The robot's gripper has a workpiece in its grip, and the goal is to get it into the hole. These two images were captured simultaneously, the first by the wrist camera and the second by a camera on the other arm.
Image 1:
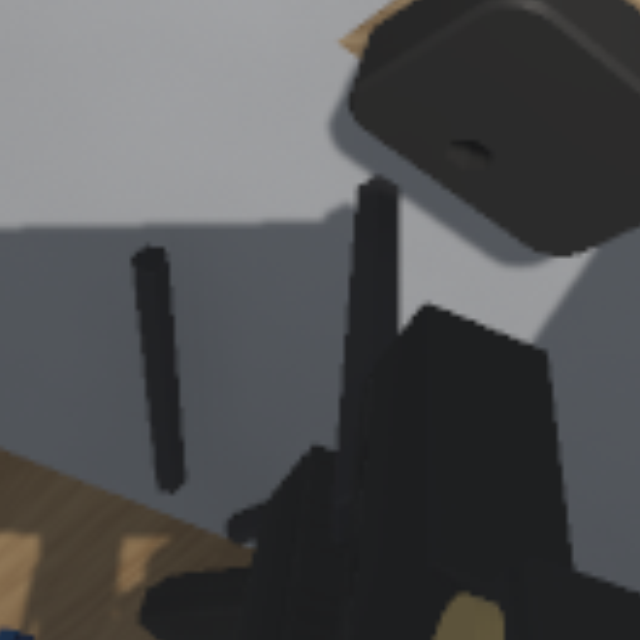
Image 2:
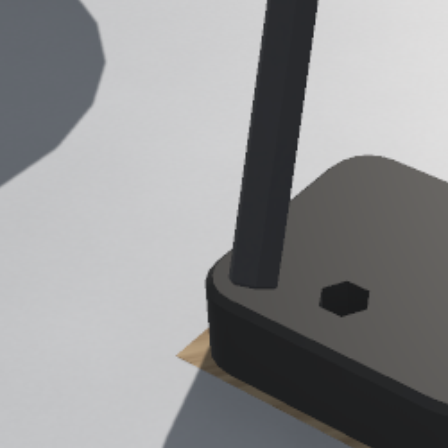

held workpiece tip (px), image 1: (378, 196)
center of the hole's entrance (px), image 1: (469, 155)
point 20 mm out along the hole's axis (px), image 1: (434, 300)
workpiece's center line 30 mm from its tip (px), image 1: (373, 312)
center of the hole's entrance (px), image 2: (344, 298)
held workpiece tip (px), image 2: (252, 285)
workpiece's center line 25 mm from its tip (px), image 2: (286, 44)
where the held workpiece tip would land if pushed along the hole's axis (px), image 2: (254, 325)
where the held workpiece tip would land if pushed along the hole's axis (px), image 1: (389, 159)

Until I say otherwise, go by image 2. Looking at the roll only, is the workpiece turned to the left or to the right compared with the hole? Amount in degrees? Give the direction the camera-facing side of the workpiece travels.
right, 13.4°

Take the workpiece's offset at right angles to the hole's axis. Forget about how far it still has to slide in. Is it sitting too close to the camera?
Yes

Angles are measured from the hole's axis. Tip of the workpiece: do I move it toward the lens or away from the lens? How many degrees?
Away from the lens, 33.1°

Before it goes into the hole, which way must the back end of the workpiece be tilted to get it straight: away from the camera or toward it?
The back end must be tilted 33.1° toward the camera.

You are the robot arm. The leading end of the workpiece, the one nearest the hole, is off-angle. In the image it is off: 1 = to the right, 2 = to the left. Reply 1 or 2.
2

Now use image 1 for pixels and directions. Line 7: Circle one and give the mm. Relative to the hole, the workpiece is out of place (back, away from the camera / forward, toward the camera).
Back, away from the camera, 4.9 mm

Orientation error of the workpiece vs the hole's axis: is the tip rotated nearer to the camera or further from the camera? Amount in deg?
further, 33.8°

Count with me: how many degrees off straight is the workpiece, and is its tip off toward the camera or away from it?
33.8 degrees, away from the camera.
